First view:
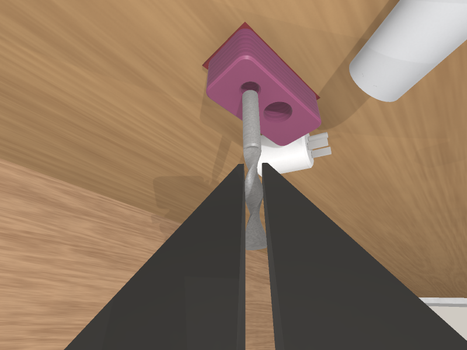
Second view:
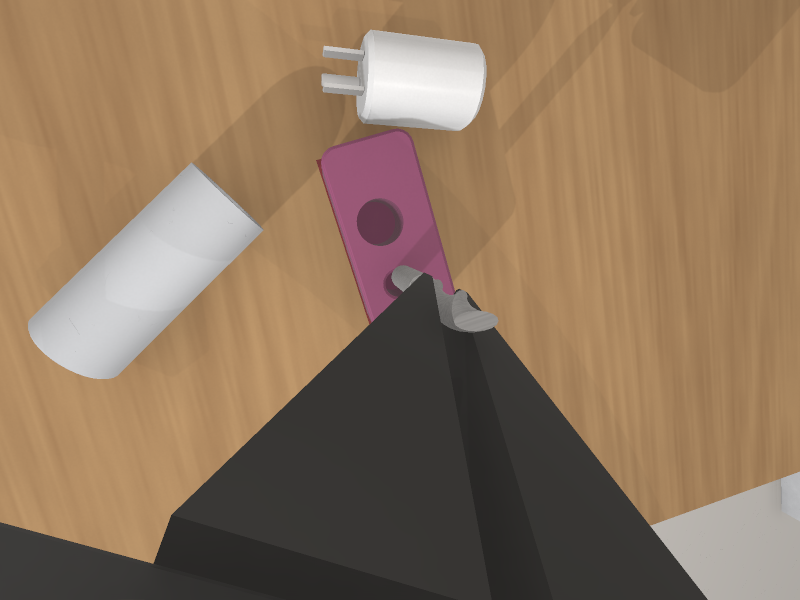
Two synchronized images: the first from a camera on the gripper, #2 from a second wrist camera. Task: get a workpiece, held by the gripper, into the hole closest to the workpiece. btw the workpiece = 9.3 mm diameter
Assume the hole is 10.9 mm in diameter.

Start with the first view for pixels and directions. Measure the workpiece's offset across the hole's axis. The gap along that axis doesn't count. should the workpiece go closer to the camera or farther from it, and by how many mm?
closer to the camera, 3.3 mm
